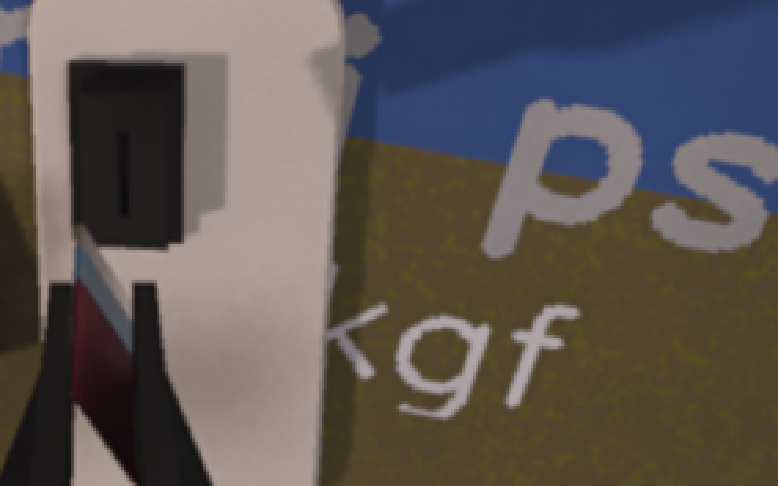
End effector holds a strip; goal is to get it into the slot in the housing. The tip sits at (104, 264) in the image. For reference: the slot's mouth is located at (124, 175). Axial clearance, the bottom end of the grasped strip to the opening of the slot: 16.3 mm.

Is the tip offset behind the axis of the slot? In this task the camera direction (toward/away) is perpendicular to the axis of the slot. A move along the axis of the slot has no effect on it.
yes
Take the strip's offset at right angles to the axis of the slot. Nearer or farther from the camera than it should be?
farther
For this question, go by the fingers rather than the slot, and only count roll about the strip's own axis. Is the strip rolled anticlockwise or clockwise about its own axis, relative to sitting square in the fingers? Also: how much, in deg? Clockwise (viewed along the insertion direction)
29° anticlockwise
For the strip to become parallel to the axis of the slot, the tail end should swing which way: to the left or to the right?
left
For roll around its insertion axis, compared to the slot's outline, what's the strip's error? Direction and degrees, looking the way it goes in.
Counterclockwise 28°
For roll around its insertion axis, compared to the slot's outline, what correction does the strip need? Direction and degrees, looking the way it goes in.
Clockwise 28°
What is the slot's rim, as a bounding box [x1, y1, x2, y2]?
[118, 133, 129, 217]
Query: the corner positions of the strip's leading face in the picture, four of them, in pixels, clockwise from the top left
(75, 226), (82, 223), (132, 301), (126, 303)
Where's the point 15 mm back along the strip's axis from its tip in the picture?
(104, 351)
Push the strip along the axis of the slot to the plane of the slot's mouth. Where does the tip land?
(115, 192)
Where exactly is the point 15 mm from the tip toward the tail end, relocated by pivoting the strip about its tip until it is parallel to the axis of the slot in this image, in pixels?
(91, 349)
